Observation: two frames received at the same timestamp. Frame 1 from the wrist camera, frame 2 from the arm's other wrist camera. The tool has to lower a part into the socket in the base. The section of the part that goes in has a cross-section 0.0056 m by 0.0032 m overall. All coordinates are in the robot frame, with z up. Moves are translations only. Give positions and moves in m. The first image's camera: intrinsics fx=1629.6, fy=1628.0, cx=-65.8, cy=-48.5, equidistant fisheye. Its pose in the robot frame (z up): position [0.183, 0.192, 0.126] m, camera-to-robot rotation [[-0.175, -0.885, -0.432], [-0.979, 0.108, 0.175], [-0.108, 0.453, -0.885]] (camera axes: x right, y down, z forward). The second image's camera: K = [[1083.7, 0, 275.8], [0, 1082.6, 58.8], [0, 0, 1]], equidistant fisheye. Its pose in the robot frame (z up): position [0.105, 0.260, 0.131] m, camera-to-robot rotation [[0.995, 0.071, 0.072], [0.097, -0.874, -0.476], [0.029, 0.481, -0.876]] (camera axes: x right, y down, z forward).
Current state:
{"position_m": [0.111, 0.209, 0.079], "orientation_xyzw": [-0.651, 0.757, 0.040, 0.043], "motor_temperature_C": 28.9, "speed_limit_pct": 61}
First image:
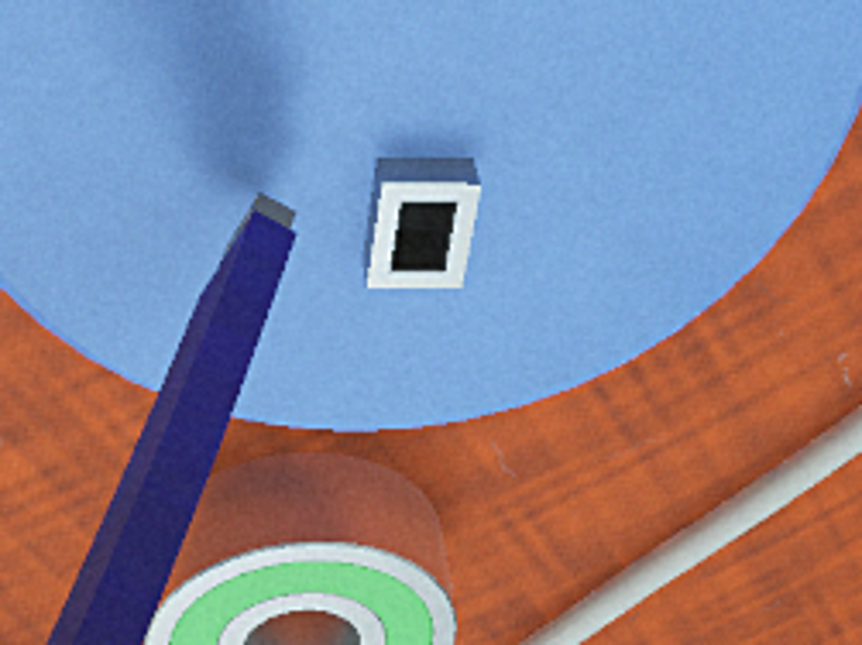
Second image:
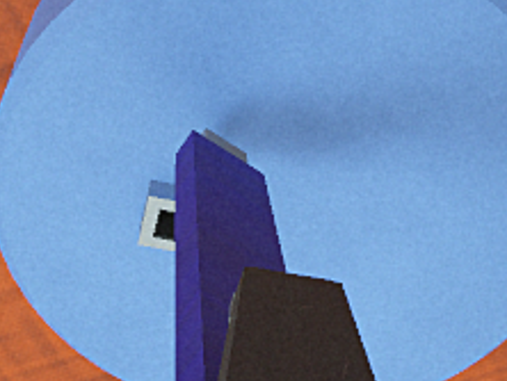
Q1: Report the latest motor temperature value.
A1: 28.9 C

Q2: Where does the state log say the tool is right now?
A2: [0.111, 0.209, 0.079]

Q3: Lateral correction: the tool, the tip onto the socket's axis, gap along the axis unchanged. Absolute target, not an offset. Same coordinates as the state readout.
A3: [0.108, 0.197, 0.079]

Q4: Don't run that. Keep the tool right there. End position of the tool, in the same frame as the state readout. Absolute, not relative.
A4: [0.111, 0.209, 0.079]
